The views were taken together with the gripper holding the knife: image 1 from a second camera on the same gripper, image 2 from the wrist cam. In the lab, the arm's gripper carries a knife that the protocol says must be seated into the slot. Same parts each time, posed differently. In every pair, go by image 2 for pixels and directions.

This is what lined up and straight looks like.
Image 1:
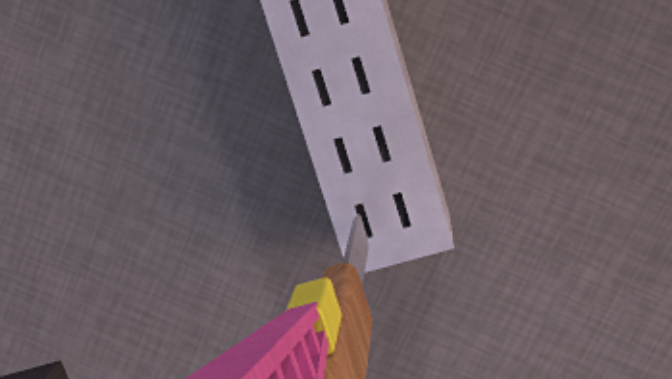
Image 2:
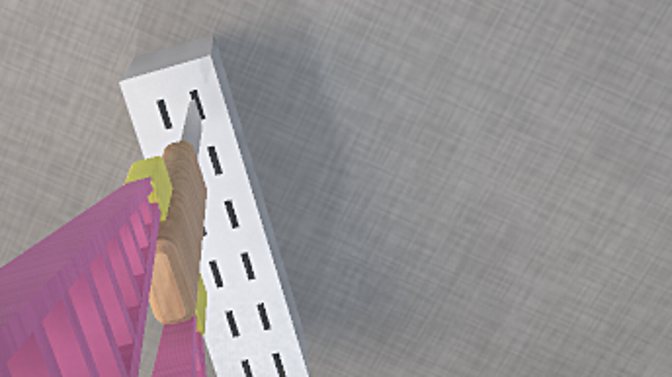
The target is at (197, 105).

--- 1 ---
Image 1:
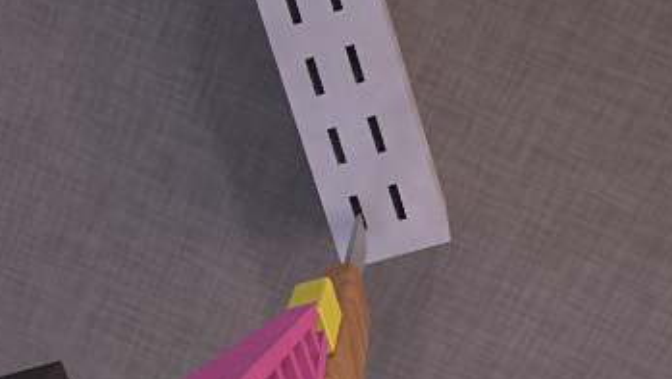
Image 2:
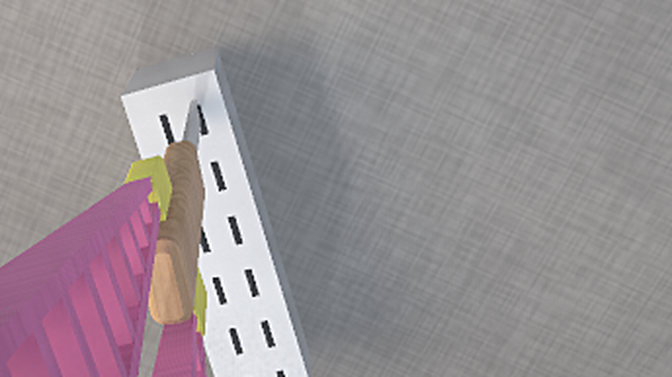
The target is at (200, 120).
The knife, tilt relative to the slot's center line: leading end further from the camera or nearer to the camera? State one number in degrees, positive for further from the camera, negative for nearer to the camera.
0
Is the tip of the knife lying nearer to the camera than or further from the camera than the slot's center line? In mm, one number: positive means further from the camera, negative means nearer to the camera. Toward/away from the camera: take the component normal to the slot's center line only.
-4.0
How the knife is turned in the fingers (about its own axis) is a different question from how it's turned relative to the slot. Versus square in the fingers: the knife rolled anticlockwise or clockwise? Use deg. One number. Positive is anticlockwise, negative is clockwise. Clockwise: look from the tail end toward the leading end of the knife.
-5
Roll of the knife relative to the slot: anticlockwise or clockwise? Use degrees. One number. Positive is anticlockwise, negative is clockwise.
-5
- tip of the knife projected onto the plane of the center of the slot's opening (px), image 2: (196, 109)
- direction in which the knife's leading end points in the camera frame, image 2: [0.08, -0.23, 0.97]

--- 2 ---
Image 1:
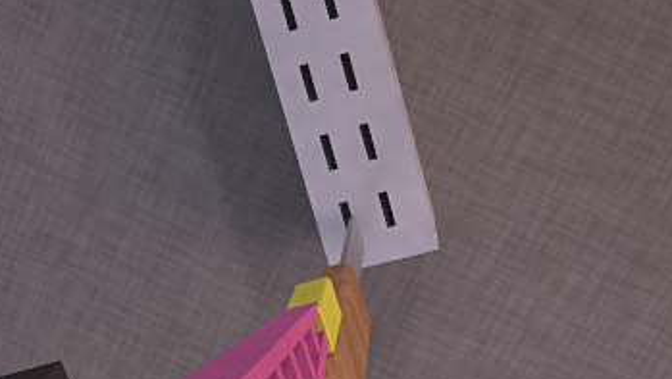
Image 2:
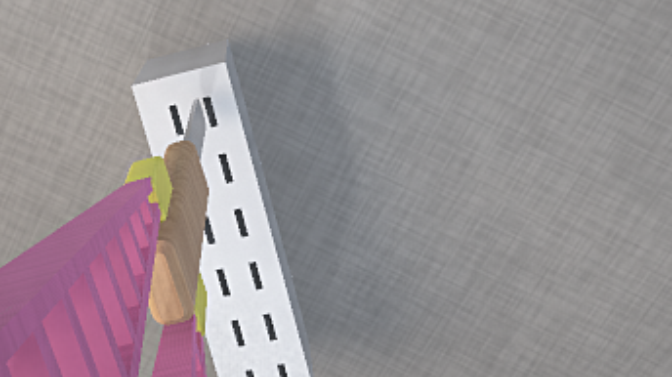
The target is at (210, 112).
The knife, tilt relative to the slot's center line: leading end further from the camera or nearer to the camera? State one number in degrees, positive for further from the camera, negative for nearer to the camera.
0
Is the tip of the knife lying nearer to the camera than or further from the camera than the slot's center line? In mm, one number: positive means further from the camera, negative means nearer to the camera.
-1.4
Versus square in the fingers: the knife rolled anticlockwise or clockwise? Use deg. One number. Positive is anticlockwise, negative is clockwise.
0
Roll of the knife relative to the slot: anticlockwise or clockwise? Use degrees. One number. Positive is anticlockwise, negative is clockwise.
2
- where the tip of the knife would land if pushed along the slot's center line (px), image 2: (201, 106)
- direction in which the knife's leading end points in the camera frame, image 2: [0.10, -0.24, 0.97]

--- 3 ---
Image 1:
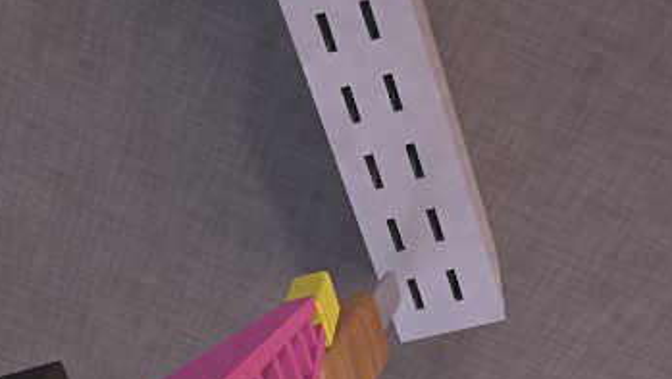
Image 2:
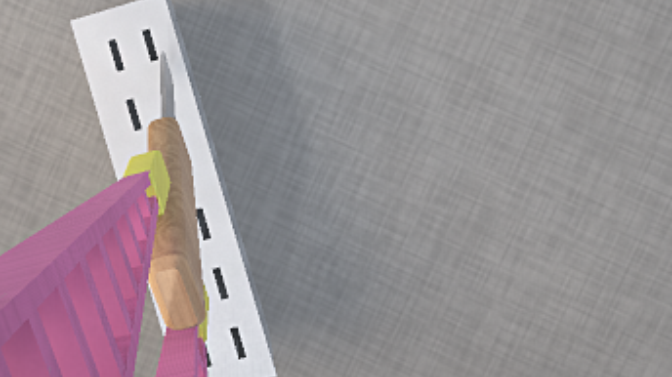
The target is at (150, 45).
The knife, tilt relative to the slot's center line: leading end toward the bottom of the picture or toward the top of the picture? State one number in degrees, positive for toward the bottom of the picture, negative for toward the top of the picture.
-21
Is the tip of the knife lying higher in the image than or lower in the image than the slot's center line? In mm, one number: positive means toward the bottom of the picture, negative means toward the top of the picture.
6.3
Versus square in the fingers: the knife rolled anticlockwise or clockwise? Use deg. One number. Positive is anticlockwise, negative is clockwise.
0
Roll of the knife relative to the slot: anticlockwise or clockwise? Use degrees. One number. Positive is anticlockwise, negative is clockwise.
0
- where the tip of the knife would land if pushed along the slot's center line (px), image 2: (166, 61)
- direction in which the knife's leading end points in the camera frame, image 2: [-0.02, -0.38, 0.92]

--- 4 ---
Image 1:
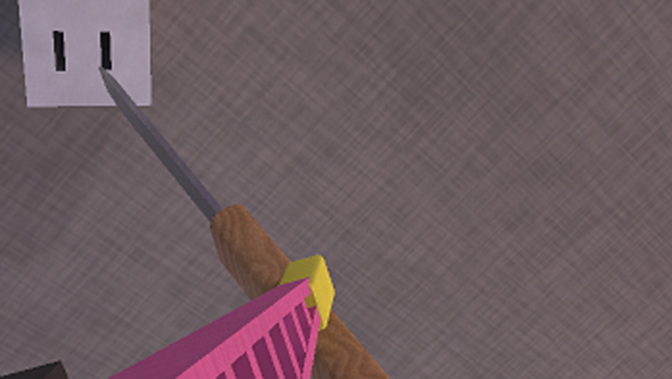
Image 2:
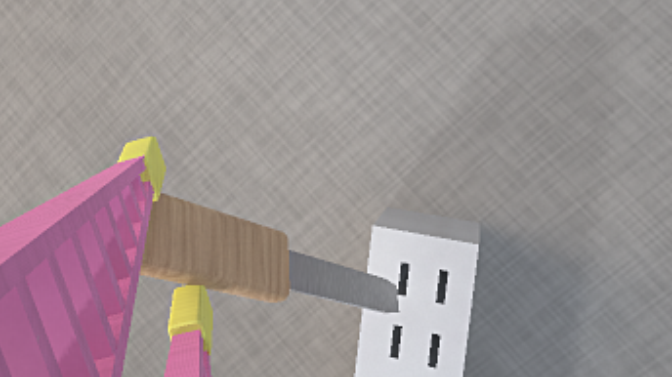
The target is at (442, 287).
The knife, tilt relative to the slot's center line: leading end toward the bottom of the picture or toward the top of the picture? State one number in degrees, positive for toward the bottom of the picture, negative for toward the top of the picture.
18
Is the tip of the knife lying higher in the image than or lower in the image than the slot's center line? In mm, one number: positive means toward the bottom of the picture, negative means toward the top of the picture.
-1.1
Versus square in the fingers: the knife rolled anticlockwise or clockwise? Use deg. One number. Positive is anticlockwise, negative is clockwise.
11
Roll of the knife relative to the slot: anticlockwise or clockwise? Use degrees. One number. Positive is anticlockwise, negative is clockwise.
18
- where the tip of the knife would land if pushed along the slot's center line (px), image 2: (404, 280)
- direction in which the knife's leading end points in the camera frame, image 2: [0.69, 0.32, 0.66]
